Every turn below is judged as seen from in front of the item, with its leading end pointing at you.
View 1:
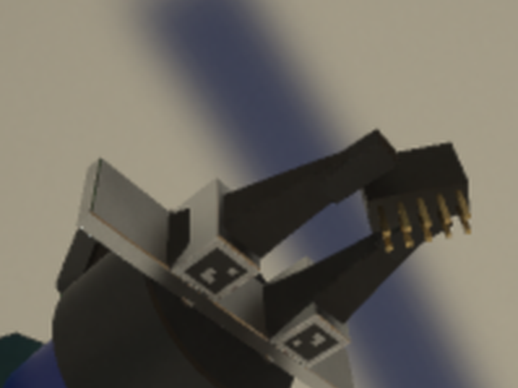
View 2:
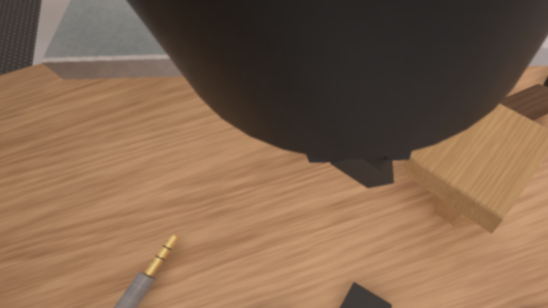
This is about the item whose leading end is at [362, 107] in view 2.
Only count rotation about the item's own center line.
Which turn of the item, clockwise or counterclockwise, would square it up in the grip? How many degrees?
counterclockwise, 28°
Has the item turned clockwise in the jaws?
yes
